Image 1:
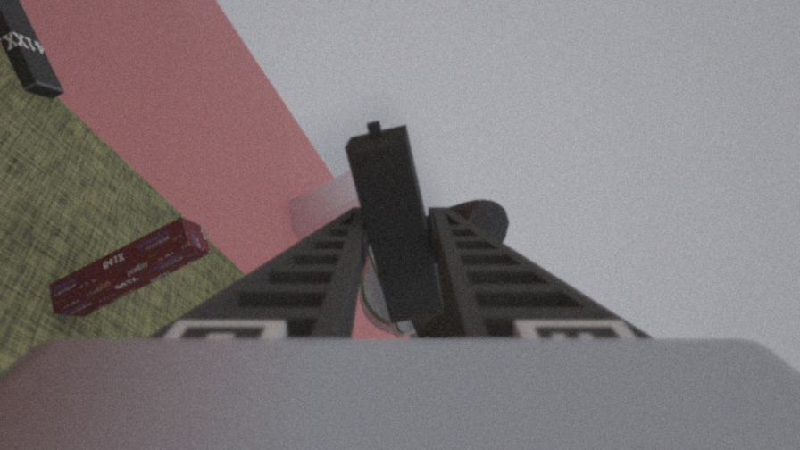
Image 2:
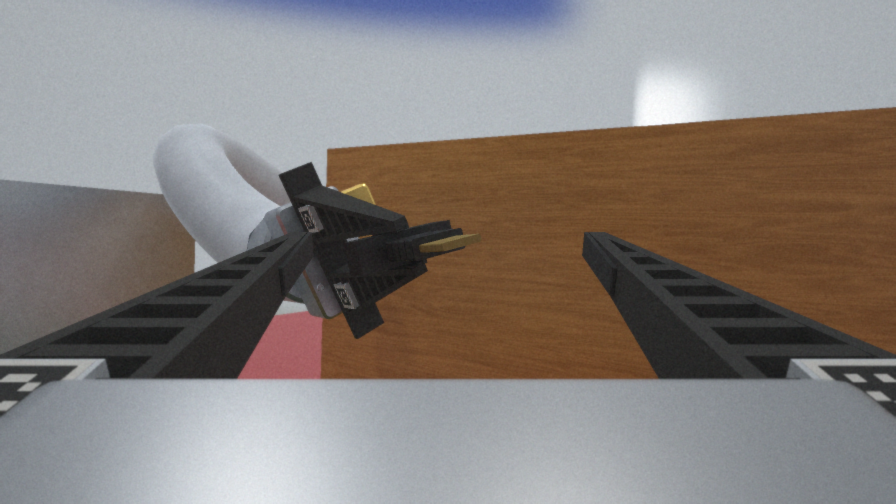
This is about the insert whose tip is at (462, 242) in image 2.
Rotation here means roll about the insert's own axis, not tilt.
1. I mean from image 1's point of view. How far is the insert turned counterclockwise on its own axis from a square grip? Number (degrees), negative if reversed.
+13
